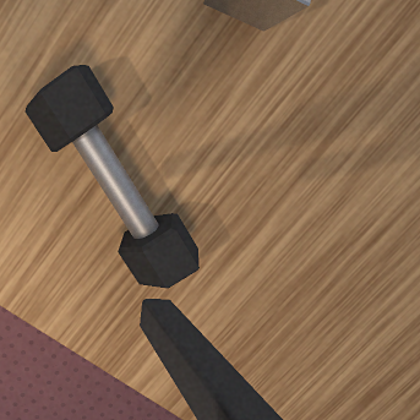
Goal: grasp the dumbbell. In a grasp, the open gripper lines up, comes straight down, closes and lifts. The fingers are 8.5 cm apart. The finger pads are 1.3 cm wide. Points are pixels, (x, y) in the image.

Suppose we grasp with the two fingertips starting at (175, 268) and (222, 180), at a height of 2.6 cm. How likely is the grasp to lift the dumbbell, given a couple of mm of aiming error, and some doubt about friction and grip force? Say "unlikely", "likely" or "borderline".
unlikely
